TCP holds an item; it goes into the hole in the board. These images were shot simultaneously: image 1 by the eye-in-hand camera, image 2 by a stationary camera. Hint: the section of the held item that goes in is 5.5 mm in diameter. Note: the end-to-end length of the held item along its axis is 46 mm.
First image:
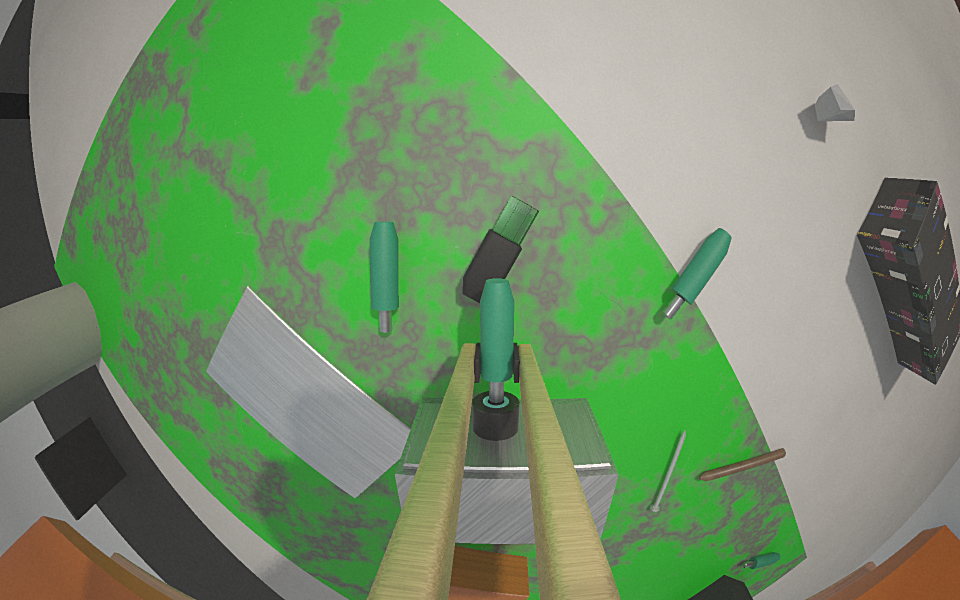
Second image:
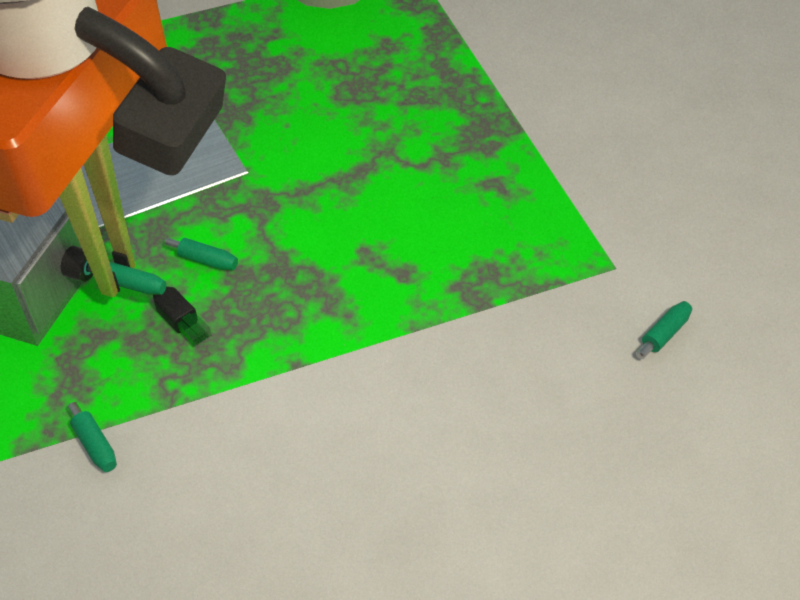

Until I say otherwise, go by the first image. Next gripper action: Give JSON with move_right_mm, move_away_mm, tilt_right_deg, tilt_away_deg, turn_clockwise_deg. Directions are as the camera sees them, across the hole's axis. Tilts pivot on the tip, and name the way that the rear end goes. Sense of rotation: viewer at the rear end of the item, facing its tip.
{"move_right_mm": -0.1, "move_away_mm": 0.0, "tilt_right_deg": 0, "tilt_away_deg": 0, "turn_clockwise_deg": 0}
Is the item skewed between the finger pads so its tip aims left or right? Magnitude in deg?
0 degrees
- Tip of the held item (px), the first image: (496, 400)
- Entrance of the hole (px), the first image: (495, 401)
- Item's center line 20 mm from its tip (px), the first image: (496, 352)
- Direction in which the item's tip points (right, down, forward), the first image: [0.01, 0.97, 0.26]
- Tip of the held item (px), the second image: (89, 266)
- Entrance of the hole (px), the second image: (88, 266)
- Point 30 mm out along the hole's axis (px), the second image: (137, 280)
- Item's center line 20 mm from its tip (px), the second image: (121, 275)
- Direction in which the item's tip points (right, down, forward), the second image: [-0.94, -0.25, 0.23]
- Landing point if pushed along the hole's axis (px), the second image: (88, 266)
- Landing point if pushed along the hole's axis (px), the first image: (496, 401)
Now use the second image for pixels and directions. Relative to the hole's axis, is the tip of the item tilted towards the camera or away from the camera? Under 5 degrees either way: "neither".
neither
